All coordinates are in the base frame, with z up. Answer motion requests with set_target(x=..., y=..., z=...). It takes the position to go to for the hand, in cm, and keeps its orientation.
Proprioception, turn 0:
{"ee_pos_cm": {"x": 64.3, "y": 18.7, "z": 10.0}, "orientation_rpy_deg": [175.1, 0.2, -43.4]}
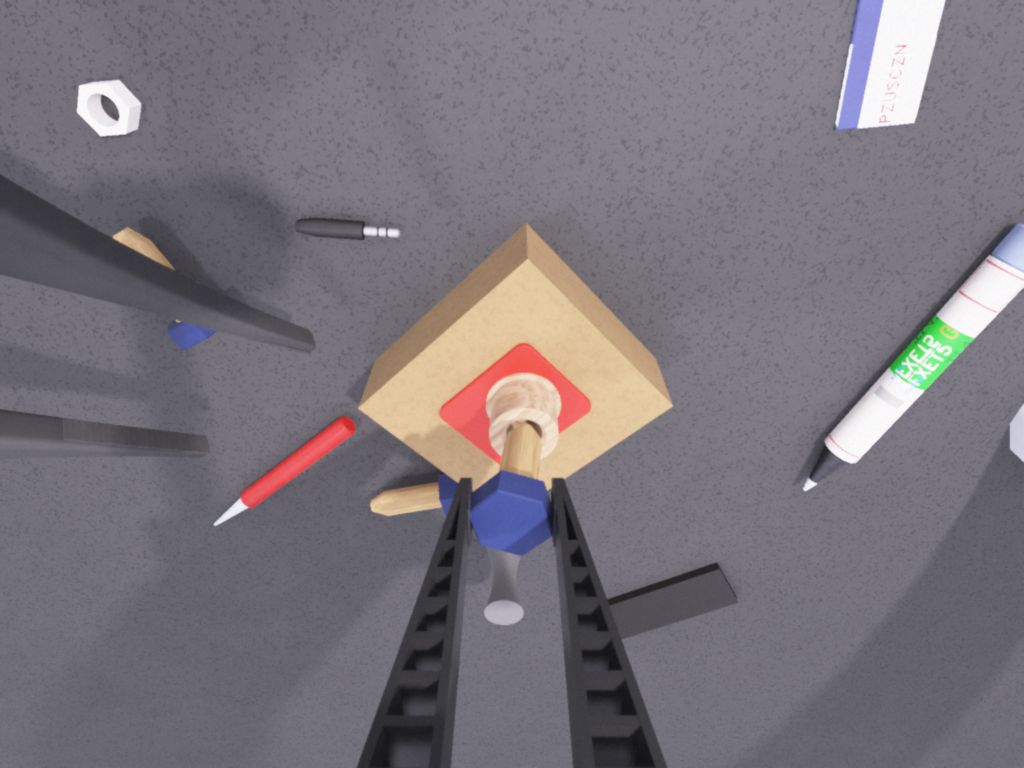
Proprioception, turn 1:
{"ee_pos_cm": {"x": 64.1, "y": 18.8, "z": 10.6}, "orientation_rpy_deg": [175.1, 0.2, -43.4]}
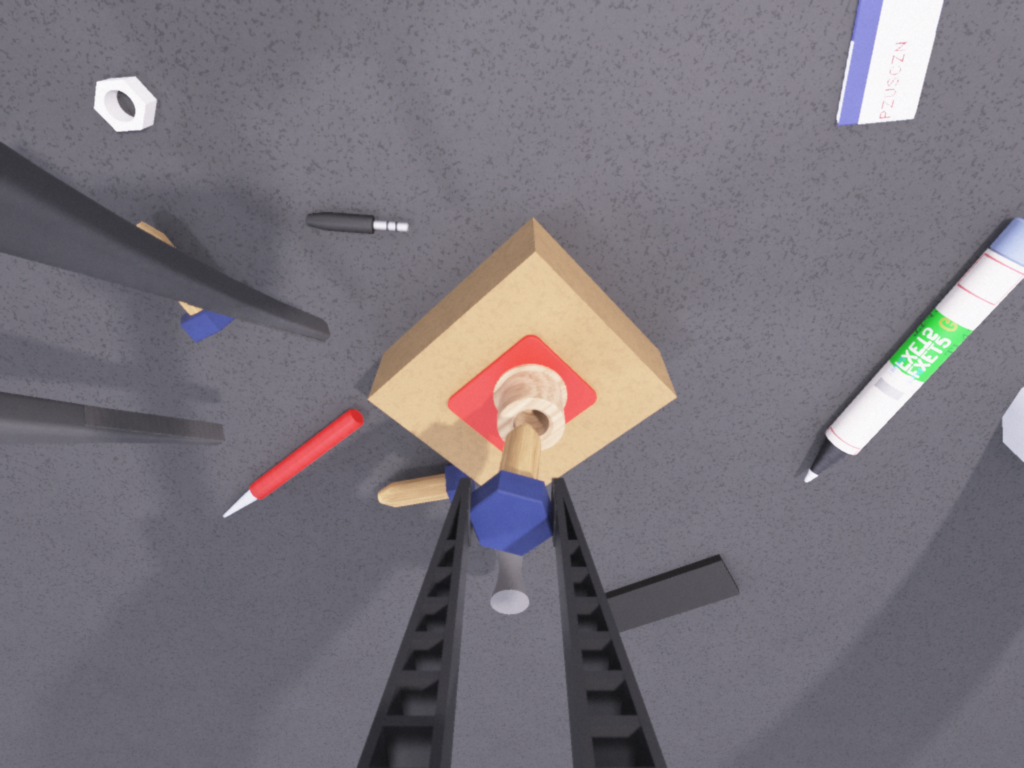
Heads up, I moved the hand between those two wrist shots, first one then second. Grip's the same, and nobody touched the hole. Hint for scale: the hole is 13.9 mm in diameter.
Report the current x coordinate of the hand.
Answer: 64.1
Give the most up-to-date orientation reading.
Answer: [175.1, 0.2, -43.4]
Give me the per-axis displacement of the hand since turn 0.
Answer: {"x": -0.2, "y": 0.1, "z": 0.6}
